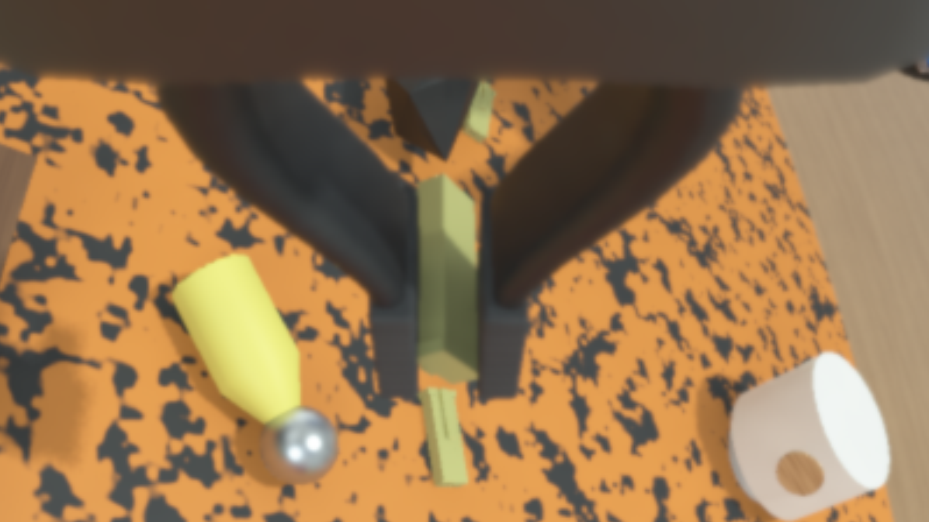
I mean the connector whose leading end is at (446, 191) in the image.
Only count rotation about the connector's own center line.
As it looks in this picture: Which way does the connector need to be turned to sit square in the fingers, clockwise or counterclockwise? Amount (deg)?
clockwise, 31°
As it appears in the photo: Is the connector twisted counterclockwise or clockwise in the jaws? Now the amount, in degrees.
counterclockwise, 31°
